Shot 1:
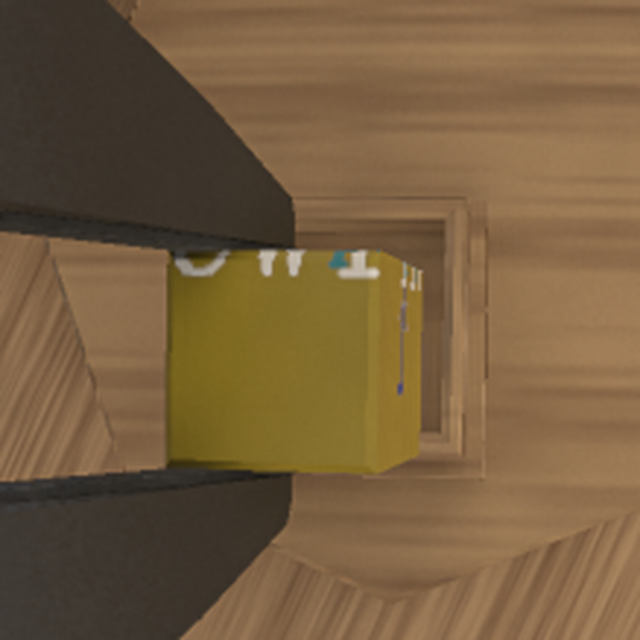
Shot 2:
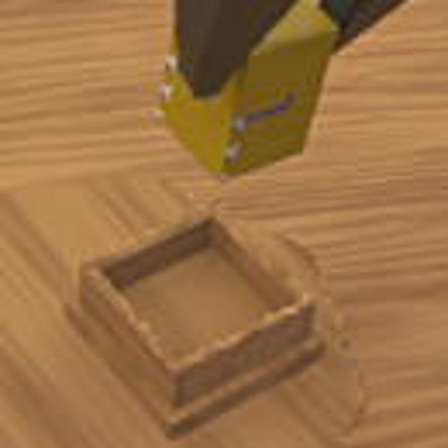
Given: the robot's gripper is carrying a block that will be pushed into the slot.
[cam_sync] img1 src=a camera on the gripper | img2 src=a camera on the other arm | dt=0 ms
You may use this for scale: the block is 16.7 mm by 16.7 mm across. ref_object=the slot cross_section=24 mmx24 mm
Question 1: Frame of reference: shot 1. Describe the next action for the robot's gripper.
Tilt the block's upper end 3° right and 6° toward the top of the picture, pivoting on its bottom. Shift the block 3 mm left and 7 mm toward the top of the picture. Then push it straight in.
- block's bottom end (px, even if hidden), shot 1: [332, 361]
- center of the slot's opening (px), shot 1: [334, 322]
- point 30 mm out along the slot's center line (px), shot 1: [291, 275]
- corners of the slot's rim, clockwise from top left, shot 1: [233, 216], [445, 217], [439, 433], [224, 427]
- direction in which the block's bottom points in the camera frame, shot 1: [0.19, 0.00, 0.98]
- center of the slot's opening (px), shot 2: [197, 281]
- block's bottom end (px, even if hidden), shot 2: [228, 138]
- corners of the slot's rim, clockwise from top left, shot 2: [97, 266], [213, 211], [296, 296], [179, 357]
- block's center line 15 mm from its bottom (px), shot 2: [247, 62]
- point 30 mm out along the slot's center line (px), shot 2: [205, 147]
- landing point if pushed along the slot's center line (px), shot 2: [220, 251]
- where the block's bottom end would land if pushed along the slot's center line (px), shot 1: [364, 389]
